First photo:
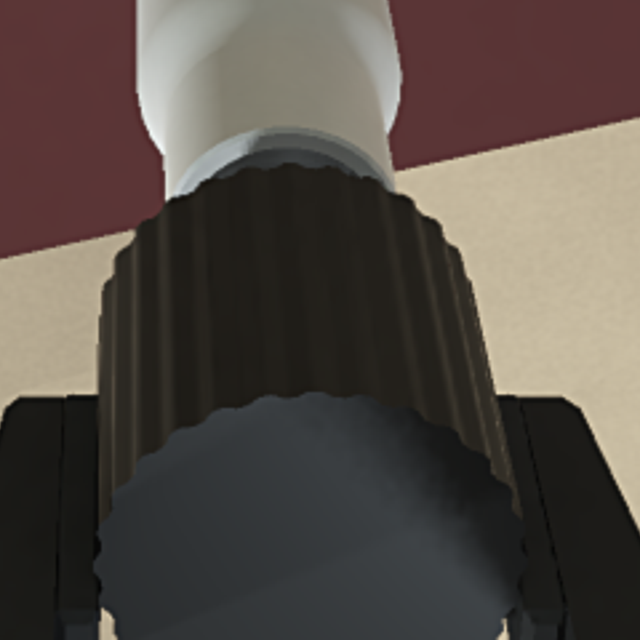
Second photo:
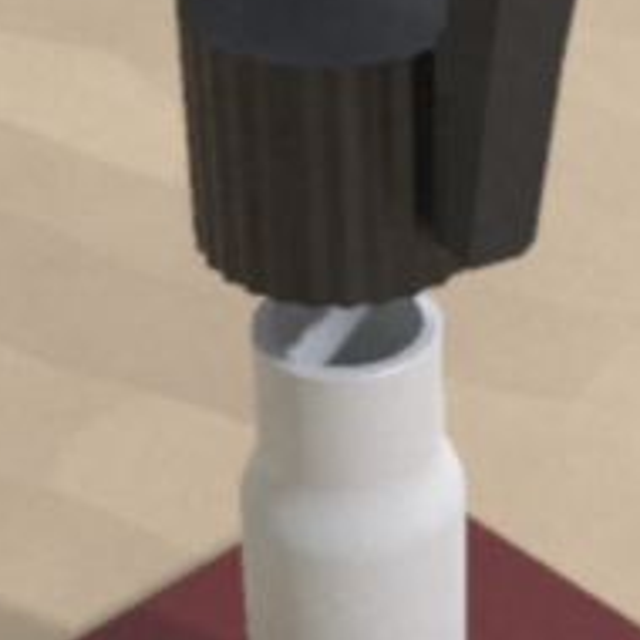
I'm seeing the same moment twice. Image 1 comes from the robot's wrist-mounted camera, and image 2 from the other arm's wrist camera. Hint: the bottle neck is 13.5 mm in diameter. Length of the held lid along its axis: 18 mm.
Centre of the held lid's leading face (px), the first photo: (286, 320)
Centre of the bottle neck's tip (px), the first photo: (283, 228)
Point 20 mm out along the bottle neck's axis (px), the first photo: (308, 479)
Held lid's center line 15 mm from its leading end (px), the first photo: (306, 525)
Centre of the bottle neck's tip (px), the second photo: (345, 321)
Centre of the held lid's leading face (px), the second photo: (342, 225)
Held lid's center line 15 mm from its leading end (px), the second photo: (335, 26)
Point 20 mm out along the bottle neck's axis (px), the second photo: (335, 68)
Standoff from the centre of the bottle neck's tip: 8.2 mm
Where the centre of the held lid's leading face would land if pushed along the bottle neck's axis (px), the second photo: (346, 324)
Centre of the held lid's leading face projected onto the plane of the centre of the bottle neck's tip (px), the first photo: (277, 227)
